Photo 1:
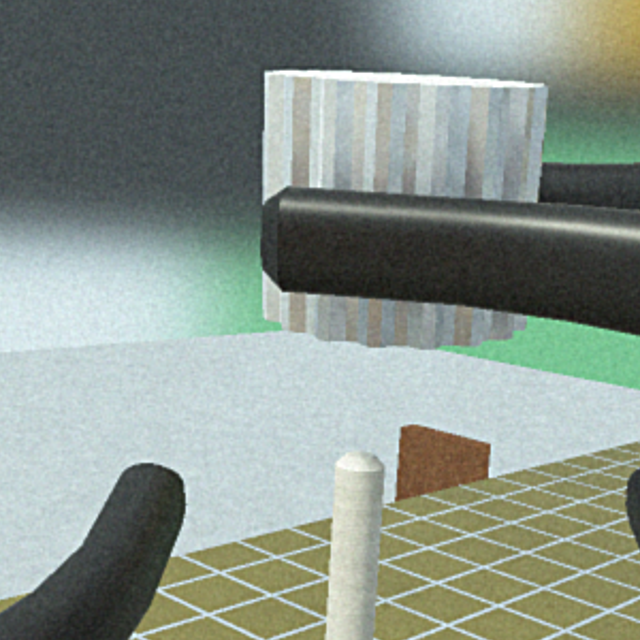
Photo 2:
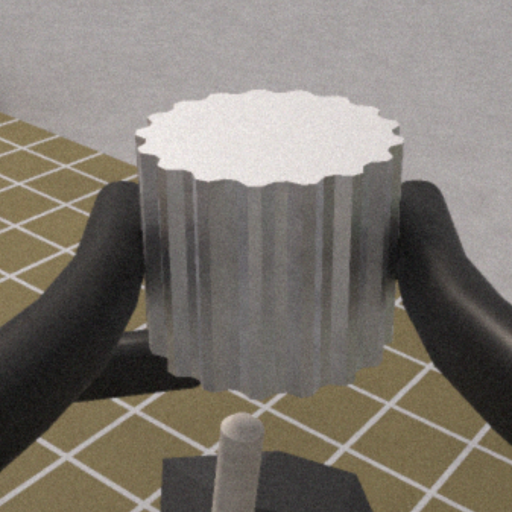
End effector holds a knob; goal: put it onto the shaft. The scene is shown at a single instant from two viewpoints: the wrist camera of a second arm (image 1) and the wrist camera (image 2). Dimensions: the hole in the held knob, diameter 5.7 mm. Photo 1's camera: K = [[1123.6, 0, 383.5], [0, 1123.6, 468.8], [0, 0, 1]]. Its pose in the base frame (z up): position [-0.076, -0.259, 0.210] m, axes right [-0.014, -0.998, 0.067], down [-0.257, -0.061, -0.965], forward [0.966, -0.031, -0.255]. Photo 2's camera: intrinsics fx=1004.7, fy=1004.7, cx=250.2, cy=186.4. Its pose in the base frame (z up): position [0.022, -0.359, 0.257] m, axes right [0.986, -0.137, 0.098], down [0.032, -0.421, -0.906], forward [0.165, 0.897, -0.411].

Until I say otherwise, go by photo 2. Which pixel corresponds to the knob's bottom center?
[269, 326]

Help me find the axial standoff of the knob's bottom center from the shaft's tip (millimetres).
15.2

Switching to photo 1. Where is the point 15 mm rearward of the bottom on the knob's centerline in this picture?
[401, 170]

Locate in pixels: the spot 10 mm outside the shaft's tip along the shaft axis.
[367, 363]

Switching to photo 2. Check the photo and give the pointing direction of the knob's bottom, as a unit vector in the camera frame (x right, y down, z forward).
[0.01, 0.91, 0.41]

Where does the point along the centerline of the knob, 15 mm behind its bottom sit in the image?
[269, 208]

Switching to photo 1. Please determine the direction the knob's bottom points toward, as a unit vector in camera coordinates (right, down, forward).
[-0.05, 0.93, 0.36]

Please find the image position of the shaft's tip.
[361, 454]

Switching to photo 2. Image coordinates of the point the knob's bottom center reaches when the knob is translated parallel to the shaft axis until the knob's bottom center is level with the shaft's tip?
[256, 433]

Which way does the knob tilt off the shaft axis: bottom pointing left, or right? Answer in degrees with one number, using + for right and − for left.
6

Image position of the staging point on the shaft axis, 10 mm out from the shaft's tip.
[251, 351]

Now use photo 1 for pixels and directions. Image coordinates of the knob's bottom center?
[394, 315]

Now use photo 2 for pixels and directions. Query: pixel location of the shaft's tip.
[243, 420]

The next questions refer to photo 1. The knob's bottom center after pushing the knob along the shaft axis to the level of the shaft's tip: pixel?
[384, 453]

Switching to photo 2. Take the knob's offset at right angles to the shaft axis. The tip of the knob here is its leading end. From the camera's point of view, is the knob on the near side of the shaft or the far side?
The near side.

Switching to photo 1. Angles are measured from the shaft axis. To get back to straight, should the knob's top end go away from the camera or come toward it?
Away

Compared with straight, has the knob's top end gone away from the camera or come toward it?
Toward

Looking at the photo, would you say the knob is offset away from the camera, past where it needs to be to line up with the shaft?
Yes
